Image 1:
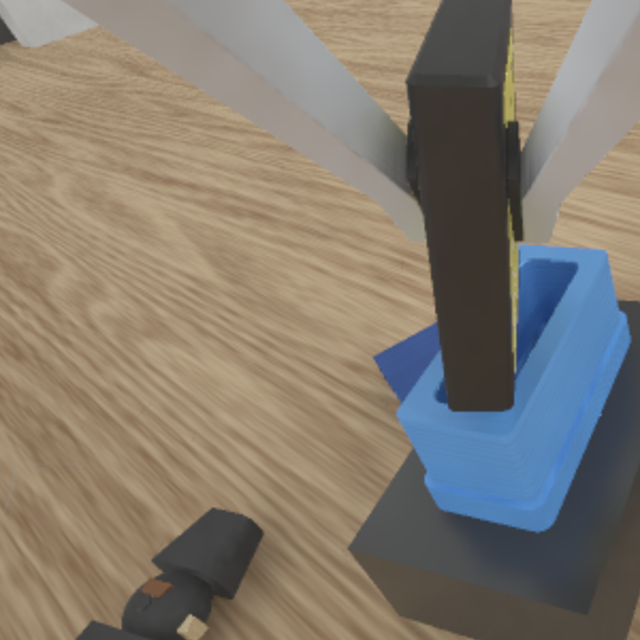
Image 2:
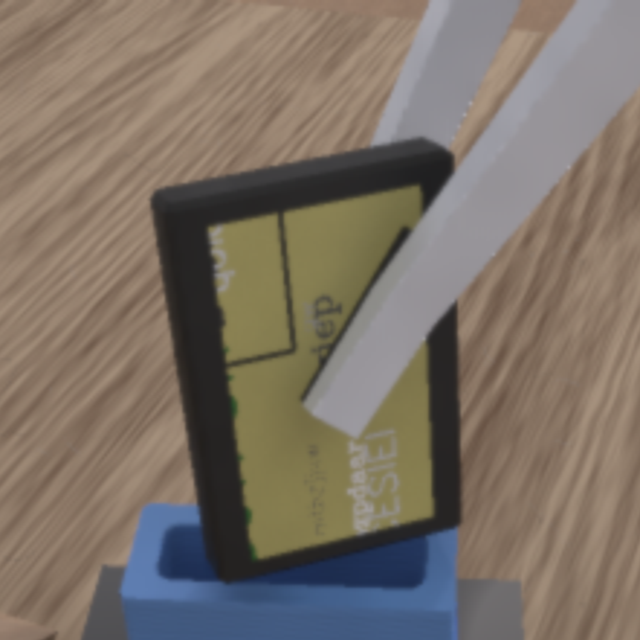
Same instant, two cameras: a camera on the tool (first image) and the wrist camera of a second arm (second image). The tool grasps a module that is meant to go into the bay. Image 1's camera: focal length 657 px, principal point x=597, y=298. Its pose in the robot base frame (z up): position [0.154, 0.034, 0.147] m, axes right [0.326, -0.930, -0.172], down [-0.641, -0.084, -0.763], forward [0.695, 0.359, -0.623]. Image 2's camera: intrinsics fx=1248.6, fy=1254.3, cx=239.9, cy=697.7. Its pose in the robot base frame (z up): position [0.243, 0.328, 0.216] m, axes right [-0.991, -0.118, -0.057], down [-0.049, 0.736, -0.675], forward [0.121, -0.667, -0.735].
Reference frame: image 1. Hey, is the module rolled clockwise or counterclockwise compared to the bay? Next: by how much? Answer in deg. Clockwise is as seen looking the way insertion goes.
Counterclockwise, 23 degrees
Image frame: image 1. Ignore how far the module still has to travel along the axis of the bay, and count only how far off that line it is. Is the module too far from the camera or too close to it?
Too close to the camera, by 6.6 mm.
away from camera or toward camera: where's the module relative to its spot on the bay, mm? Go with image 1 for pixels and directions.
toward camera, 6.6 mm
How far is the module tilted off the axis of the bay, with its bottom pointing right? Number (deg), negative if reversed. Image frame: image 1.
-12
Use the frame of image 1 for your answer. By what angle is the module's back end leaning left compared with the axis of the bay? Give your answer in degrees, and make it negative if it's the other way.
-12
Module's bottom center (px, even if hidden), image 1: x=488, y=335
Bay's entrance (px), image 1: x=512, y=324
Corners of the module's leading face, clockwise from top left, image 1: x=472, y=275, x=515, y=275, x=508, y=410, x=453, y=411
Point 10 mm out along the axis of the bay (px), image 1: x=503, y=296
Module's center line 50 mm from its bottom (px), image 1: x=476, y=158
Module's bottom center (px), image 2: x=334, y=543
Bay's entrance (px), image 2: x=291, y=554
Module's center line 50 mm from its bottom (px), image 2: x=313, y=315
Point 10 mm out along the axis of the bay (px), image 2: x=290, y=519
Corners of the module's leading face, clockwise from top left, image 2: x=211, y=559, x=435, y=504, x=457, y=527, x=225, y=585
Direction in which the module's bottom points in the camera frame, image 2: [0.12, 0.81, 0.57]
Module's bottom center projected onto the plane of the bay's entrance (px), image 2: x=334, y=559
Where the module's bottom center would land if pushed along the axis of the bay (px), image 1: x=493, y=348
